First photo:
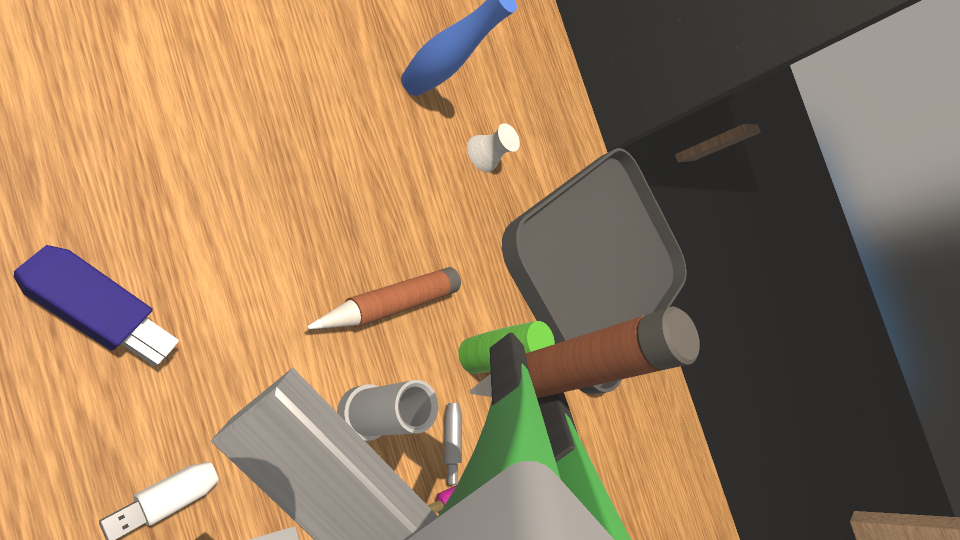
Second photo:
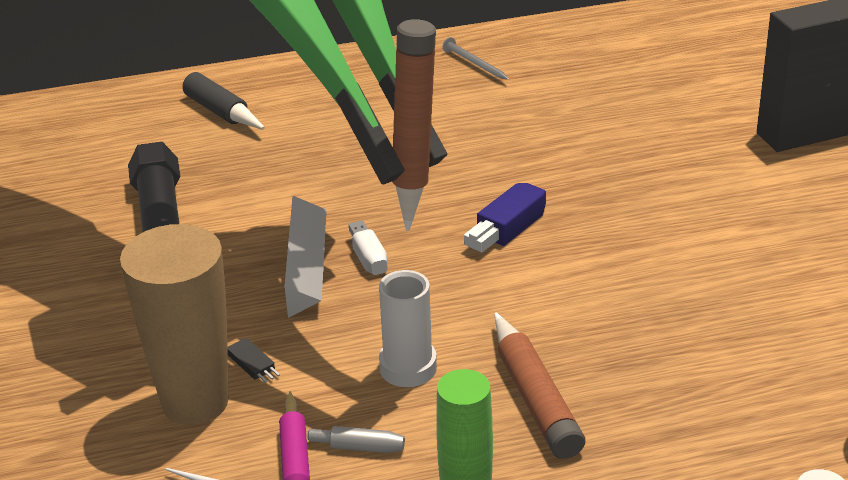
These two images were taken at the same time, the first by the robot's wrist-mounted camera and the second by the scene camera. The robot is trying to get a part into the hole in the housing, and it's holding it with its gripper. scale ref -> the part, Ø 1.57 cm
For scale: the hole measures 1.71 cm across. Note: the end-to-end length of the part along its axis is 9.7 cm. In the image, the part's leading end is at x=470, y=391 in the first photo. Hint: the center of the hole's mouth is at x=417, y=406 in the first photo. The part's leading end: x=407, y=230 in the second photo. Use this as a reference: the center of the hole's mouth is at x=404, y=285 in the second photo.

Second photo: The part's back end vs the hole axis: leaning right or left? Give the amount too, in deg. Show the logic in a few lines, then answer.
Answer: Leading end at x=407, y=230
50 mm back along its center line: x=412, y=129
If it were straight, that would be at x=403, y=132
The difference has a component of 9.2 px right
At about 2.4 px/mm, that's 9.2 / 2.4 = 3.8 mm
Its back end leans asin(3.8 / 50) = 4° that way, so its leading end points left
Final answer: 4° right
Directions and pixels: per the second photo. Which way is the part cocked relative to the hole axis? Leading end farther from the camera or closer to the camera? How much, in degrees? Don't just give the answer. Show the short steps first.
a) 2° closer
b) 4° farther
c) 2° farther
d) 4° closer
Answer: If it were straight, the part would be seen about 54° from end-on
It's seen about 58° from end-on
Its back end leans 58 - 54 = 4° farther from the camera, so its leading end points closer to the camera
Final answer: d
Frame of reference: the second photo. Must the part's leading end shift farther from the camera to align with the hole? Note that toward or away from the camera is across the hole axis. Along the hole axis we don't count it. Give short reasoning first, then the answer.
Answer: The second photo: leading end at x=407, y=230, hole at x=404, y=285
The first photo: leading end at x=470, y=391, hole at x=417, y=406
Let g be the gap along the axis, d the offset away from the second photo's camera, and s the offset to the right in the second photo
s ≈ 2.8 mm
In the second photo it looks 23.9 mm out along the axis: 0.79 g + 0.61 d = 23.9
In the first photo it looks 21.5 mm out along the axis: 0.57 g - 0.82 d - 0.04 s = 21.5
Solving: g = 32.9 mm, d = -3.5 mm
Final answer: yes
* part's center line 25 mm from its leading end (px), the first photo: x=511, y=381
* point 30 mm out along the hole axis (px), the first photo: x=460, y=400
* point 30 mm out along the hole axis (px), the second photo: x=401, y=231
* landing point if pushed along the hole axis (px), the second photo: x=410, y=289
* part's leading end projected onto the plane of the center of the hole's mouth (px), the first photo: x=423, y=398
